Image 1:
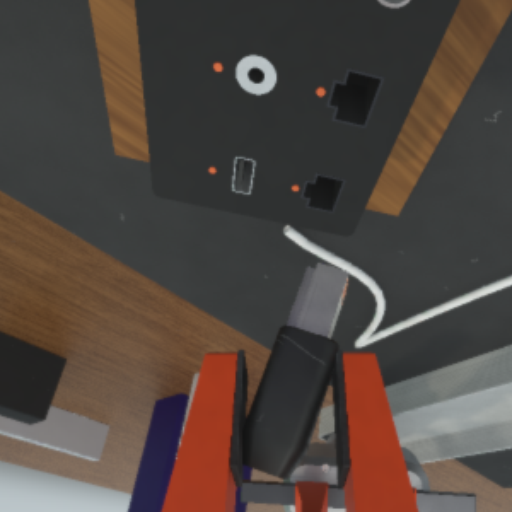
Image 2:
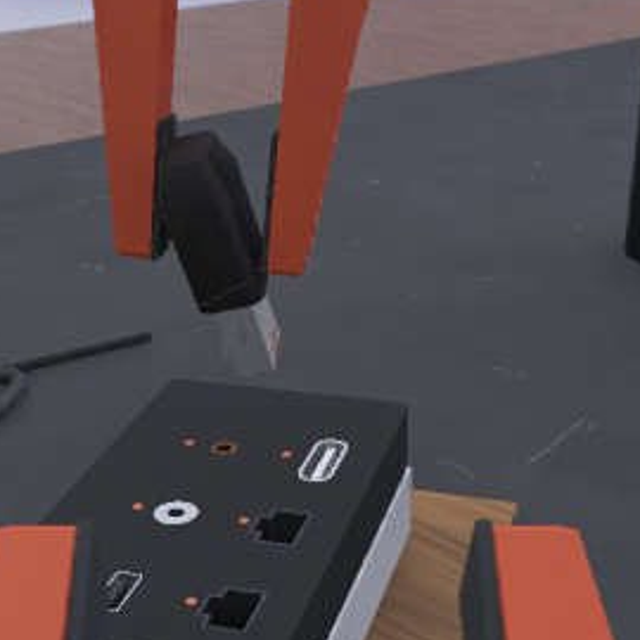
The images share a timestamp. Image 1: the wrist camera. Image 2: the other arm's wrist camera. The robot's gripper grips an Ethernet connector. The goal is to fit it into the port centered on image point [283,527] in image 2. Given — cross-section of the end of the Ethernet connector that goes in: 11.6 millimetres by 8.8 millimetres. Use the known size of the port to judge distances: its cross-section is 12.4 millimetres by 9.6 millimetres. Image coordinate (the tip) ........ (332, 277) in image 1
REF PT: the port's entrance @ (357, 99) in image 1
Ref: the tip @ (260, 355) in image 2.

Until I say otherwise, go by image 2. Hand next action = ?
Swing the Ethernet connector's rear end 15° right and 11° away from the camera, pivoting on its tip. Turn it 11° clockwise, as seen from its rear end. Shift the Ethernet connector 3.4 mm right and 10.7 mm away from the camera. Then guide it straight in.
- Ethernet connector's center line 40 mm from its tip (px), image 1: (269, 461)
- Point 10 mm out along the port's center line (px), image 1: (355, 128)
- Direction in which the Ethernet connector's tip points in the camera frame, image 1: [0.33, -0.91, 0.25]
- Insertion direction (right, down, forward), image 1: [0.11, -0.88, 0.47]
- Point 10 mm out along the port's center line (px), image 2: (282, 485)
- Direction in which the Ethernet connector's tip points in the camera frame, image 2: [0.27, 0.73, 0.63]
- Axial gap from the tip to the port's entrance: 43.2 mm
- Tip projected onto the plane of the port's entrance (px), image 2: (267, 555)
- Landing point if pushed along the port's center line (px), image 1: (344, 138)
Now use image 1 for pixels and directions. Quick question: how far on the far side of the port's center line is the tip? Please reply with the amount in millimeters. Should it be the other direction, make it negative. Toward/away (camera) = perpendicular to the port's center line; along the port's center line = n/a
10.9
